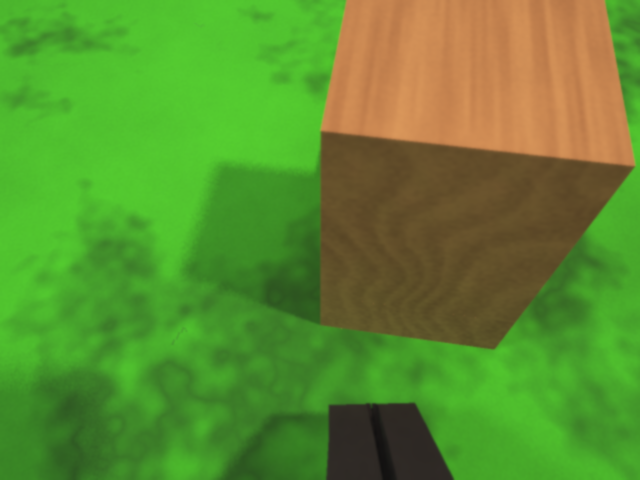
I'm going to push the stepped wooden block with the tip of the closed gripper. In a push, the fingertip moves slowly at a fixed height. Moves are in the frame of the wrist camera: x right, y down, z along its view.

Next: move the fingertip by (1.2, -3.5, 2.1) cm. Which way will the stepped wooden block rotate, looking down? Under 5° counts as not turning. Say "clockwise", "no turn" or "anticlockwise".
no turn

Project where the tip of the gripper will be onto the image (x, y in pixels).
(415, 228)

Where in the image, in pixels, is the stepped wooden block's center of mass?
(431, 157)

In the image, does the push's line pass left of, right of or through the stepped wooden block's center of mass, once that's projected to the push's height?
Through it

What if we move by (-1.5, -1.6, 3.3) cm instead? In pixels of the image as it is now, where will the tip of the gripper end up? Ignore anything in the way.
(298, 306)

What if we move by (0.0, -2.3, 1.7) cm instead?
(364, 282)

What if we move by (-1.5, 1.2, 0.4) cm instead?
(289, 466)
